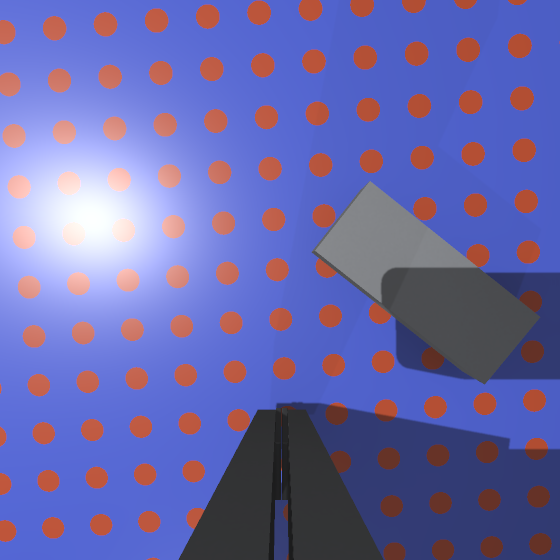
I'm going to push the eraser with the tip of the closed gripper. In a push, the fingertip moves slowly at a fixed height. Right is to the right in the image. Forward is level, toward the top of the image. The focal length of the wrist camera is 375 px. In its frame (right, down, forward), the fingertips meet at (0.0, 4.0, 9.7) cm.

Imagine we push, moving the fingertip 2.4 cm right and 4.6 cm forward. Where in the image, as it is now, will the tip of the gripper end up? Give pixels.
(376, 256)

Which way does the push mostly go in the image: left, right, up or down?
up

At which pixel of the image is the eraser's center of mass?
(419, 282)

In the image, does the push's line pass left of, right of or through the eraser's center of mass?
Left of it

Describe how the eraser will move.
It slides, and turns clockwise by about 35° (seen from above).
